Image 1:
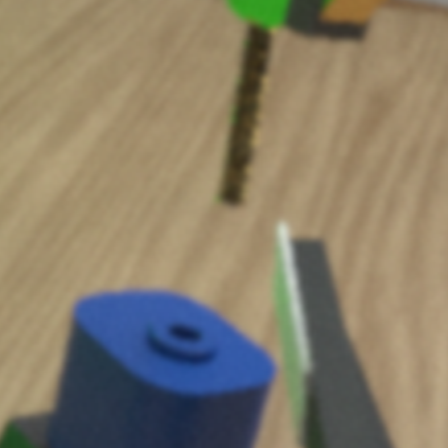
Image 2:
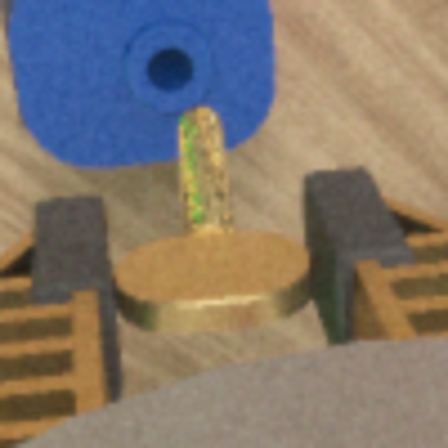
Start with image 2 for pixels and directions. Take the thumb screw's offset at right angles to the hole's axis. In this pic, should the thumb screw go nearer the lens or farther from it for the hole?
Farther
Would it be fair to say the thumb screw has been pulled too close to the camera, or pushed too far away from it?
pulled
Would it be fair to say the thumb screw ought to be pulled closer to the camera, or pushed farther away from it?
pushed
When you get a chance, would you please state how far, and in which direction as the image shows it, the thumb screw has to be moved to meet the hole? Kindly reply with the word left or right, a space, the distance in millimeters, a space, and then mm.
left 1.8 mm
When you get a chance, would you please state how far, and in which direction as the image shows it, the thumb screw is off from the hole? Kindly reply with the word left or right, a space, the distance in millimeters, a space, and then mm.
right 1.8 mm
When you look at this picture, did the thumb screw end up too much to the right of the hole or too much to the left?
right
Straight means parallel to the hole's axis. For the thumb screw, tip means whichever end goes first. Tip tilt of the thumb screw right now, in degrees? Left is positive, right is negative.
-4°
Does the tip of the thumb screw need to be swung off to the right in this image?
No.
